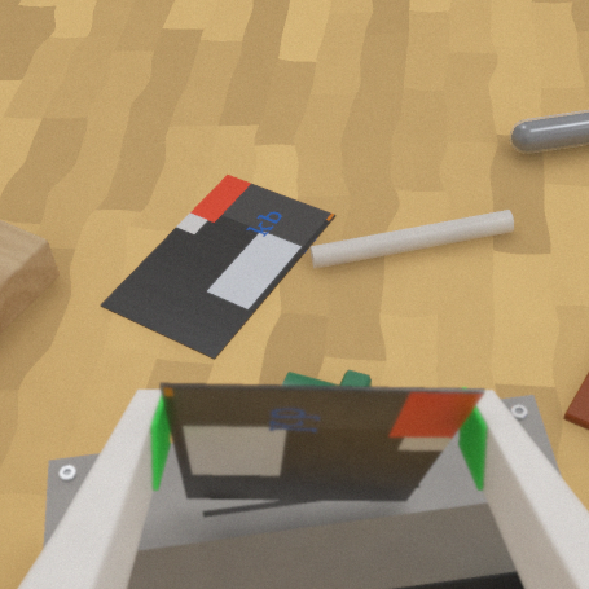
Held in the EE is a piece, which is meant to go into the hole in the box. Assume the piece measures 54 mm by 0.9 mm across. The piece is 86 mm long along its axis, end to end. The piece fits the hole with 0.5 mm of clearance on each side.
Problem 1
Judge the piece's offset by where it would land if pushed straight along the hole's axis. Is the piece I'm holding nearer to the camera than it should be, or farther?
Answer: It's nearer than it should be.

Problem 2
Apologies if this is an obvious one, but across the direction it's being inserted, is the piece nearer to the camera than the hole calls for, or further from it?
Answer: nearer

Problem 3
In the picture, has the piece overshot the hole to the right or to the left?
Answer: It has overshot to the left.

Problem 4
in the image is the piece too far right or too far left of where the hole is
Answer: too far left

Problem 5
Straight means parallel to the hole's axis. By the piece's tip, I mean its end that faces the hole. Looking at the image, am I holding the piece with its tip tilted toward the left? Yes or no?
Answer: Yes

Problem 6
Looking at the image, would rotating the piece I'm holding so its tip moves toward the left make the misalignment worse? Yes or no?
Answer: Yes

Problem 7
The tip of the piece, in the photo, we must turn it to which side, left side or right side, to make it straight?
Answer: right

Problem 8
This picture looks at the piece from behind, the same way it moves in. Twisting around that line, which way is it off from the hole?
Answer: Clockwise.

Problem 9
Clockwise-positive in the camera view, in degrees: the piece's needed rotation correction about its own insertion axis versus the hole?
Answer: -7°

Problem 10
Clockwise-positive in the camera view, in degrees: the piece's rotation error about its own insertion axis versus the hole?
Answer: 7°

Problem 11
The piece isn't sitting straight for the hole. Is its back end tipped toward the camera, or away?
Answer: Toward

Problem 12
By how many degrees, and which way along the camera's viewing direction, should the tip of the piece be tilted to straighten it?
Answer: 20° toward the camera

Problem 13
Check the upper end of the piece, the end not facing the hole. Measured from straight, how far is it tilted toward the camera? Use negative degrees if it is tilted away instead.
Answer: 20°
